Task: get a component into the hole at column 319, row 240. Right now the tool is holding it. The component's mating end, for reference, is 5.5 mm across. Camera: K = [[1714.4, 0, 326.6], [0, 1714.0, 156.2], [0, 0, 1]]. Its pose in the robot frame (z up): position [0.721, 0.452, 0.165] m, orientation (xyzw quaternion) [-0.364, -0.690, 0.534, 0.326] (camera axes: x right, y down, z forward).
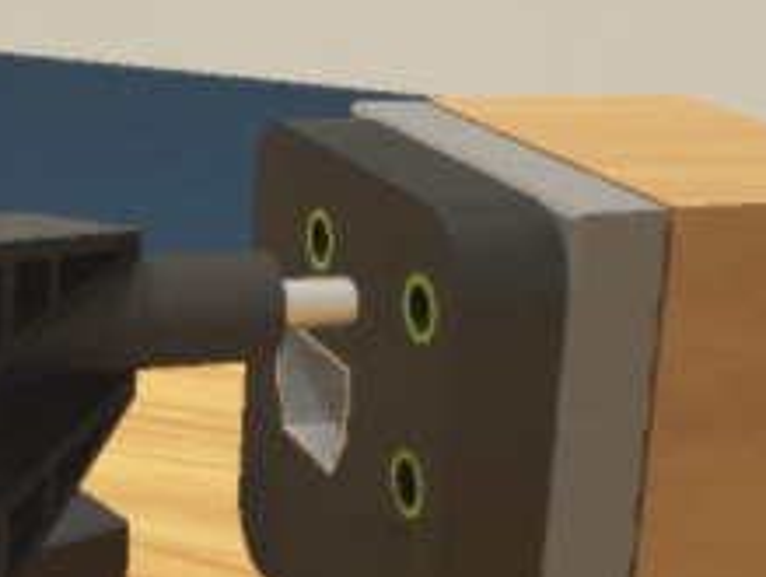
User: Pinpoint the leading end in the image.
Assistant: (351, 301)
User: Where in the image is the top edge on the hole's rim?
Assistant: (318, 217)
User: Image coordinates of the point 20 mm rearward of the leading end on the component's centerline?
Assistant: (187, 309)
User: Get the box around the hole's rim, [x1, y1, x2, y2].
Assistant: [310, 217, 328, 262]
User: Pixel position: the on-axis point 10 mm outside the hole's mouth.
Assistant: (248, 244)
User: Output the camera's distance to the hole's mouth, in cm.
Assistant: 22.4 cm
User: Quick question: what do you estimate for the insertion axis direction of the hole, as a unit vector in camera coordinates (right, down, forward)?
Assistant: [0.92, -0.03, 0.40]
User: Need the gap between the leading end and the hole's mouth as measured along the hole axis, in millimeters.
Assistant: 8.7
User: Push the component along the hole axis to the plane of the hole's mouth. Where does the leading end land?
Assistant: (421, 296)
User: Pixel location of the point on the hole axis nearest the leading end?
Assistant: (257, 243)
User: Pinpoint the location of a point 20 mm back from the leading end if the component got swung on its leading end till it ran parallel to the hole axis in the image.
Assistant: (183, 313)
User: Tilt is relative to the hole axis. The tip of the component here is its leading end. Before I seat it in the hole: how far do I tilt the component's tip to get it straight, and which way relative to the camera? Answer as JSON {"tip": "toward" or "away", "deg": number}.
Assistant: {"tip": "toward", "deg": 4}
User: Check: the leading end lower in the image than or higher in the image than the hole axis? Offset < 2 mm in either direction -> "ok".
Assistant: lower
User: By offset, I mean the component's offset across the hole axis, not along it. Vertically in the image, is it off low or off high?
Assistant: Low
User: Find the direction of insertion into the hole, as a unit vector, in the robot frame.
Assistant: [-0.82, 0.58, 0.00]
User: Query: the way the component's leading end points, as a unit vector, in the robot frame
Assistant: [-0.85, 0.53, -0.04]
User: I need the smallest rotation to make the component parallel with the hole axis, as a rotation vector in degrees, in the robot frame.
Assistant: [1, 2, -3]
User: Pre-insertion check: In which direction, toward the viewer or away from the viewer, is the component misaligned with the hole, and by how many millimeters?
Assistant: Toward the viewer, 28.9 mm
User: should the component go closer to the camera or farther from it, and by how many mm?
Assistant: farther from the camera, 28.9 mm
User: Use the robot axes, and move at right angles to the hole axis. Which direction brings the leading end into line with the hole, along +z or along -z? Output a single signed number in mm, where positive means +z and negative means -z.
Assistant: -1.5
